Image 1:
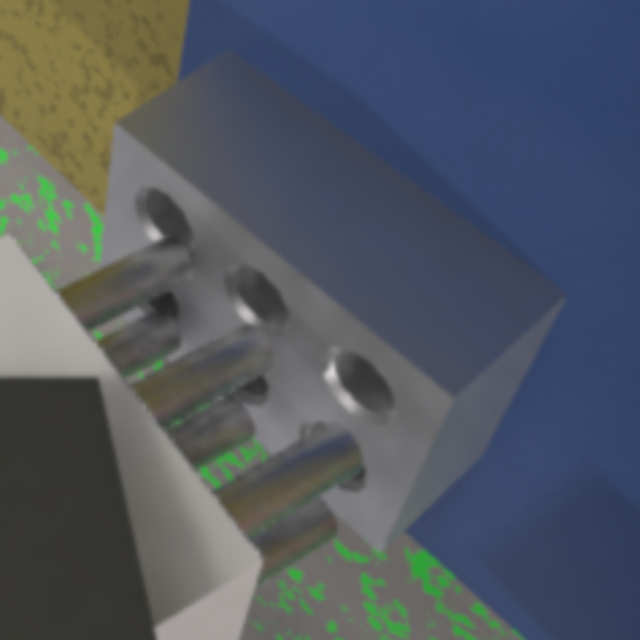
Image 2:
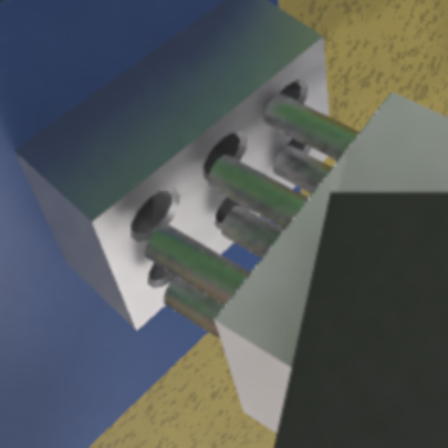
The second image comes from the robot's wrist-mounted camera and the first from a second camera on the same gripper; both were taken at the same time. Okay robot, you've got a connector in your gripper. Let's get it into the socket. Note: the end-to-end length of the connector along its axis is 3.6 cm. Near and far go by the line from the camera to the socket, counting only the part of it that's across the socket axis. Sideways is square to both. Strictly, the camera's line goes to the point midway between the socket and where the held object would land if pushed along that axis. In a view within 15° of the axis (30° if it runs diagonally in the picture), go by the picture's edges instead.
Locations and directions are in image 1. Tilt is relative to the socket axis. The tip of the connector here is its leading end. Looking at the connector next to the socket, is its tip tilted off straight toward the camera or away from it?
Its tip is tilted off toward the camera.
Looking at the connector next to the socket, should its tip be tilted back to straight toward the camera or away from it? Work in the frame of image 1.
Its tip should be tilted back away from the camera.
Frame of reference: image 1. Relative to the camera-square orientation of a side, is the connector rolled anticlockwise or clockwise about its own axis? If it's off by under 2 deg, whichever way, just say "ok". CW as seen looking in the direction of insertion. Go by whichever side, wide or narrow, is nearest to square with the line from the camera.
Anticlockwise
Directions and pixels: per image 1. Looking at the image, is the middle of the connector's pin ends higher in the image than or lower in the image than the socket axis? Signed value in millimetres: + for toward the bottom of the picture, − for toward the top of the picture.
+3.4
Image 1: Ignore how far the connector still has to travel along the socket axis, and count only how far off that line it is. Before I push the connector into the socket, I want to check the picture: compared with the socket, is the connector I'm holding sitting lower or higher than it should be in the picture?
lower
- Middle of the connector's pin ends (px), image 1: (248, 382)
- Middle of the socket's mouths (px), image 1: (246, 337)
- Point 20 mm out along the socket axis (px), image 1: (93, 457)
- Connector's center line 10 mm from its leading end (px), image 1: (162, 430)
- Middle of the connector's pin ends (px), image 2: (225, 196)
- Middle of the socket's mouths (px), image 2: (230, 182)
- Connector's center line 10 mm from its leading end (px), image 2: (285, 230)
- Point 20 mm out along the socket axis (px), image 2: (335, 265)
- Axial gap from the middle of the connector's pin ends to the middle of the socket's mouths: 2.5 mm
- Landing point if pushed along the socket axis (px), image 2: (213, 186)
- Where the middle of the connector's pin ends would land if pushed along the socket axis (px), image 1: (265, 368)
